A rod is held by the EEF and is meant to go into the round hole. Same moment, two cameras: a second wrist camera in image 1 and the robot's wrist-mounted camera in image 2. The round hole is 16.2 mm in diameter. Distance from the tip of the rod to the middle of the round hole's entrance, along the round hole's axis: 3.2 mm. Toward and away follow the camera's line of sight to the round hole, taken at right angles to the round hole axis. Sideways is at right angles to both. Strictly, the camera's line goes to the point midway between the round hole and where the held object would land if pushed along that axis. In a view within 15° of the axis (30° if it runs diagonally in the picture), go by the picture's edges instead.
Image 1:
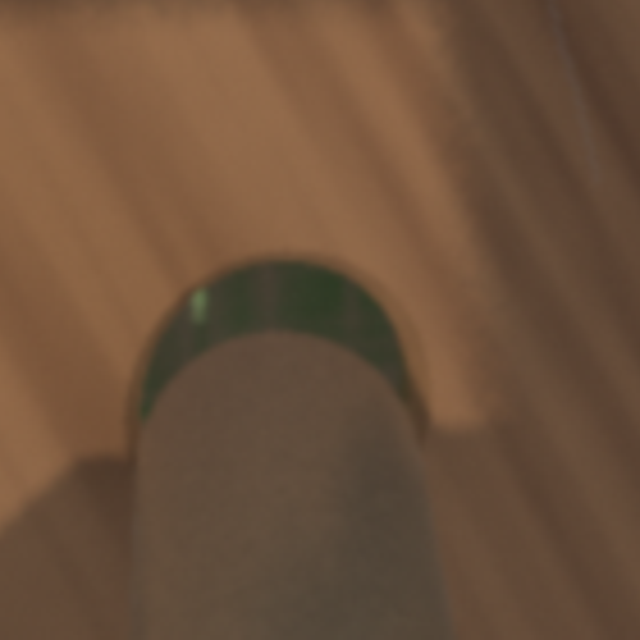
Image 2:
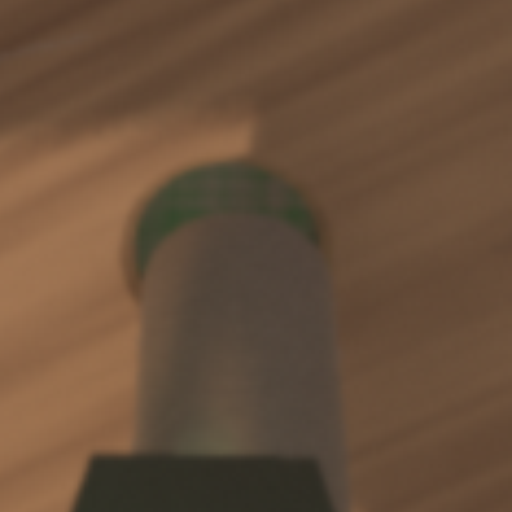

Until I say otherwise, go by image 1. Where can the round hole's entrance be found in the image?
[280, 408]

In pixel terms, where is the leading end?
[277, 455]

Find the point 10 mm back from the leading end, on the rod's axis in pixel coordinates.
[285, 564]

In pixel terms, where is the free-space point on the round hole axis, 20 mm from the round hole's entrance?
[367, 625]

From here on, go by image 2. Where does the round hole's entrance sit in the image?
[226, 254]

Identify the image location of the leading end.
[237, 279]

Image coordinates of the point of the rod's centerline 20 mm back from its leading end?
[238, 430]

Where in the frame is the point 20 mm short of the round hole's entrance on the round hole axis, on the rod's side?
[226, 361]

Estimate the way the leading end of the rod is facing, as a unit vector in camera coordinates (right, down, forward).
[0.03, -0.41, 0.91]

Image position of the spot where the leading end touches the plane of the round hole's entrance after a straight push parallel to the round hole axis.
[237, 264]

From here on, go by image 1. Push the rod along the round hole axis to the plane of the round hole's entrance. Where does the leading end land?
[265, 424]

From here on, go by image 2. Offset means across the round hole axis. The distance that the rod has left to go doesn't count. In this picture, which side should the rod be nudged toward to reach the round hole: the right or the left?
It should be nudged toward the left.

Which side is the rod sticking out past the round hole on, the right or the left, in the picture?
right

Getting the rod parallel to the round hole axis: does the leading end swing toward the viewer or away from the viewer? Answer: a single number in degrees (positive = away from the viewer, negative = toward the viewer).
10

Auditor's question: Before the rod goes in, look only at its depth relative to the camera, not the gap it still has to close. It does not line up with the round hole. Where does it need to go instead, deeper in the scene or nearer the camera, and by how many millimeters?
Nearer the camera, 0.9 mm
